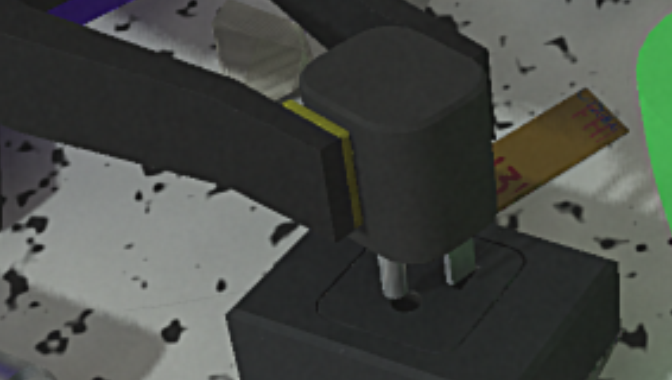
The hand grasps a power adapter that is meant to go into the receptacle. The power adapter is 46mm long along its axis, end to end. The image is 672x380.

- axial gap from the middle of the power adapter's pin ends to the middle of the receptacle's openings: 2.5 mm
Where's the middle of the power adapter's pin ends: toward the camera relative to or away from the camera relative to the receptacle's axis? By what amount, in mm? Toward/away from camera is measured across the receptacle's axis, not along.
toward, 1.0 mm
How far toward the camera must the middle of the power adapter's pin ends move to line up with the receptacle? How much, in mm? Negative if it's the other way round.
-1.0
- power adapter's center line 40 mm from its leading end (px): (396, 104)
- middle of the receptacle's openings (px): (422, 282)
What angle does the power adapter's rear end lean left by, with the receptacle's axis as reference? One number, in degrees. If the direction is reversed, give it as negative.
0
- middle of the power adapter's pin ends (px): (418, 276)
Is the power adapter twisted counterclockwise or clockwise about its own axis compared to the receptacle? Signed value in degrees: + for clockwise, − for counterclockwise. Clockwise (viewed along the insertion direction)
15
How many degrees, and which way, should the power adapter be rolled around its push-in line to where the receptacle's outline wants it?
15° counterclockwise.
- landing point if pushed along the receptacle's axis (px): (420, 286)
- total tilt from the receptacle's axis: 0 degrees
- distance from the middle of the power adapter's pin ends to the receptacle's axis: 1.1 mm
